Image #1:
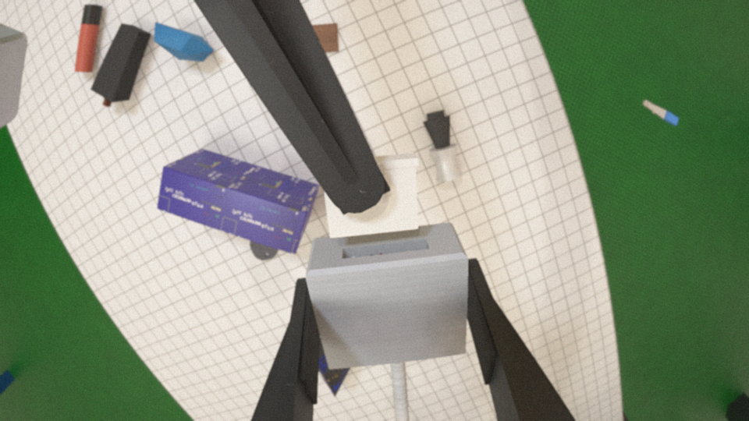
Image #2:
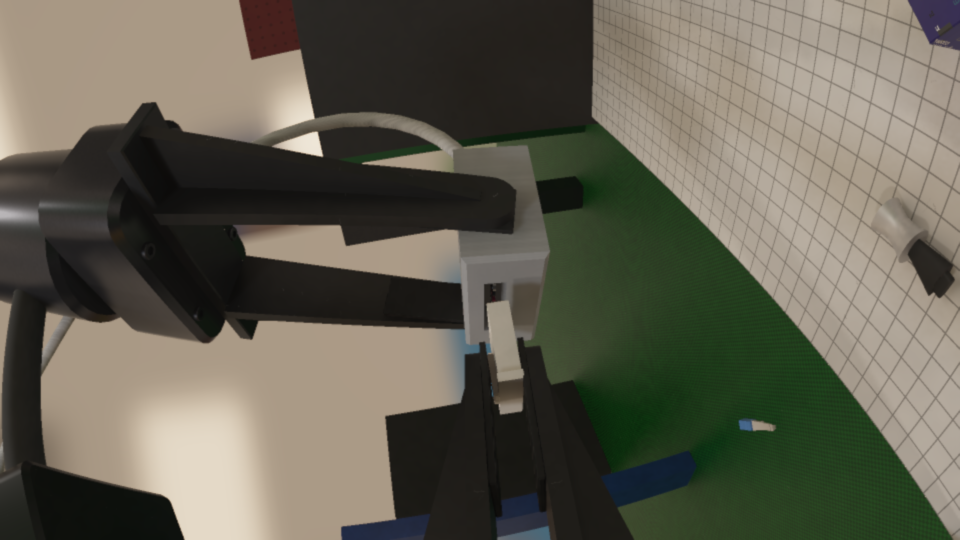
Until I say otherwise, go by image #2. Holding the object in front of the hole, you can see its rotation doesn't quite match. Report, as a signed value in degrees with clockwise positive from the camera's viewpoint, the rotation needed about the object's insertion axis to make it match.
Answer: +3 degrees
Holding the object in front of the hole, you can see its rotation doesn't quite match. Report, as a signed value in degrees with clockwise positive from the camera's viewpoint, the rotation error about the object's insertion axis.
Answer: -3 degrees
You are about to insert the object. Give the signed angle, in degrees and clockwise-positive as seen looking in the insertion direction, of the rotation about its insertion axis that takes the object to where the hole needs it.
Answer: +3°
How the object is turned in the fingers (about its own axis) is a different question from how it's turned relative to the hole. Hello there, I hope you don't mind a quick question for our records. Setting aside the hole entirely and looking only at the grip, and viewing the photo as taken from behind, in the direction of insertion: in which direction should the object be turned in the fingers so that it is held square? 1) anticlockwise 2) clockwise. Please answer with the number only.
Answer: 1
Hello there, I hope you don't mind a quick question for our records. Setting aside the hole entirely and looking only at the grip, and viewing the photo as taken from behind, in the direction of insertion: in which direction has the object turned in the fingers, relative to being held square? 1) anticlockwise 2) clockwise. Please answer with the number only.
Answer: 2
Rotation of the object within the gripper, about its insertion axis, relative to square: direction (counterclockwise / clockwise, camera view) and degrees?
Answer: clockwise, 2°
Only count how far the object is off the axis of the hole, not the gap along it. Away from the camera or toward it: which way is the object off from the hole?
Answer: toward
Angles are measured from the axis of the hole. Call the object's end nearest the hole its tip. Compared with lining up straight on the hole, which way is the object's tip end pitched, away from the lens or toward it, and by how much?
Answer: Toward the lens, 2°
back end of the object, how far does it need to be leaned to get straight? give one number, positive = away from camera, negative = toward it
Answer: -2°
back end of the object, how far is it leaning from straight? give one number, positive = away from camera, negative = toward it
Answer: +2°
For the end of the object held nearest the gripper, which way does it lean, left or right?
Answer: right
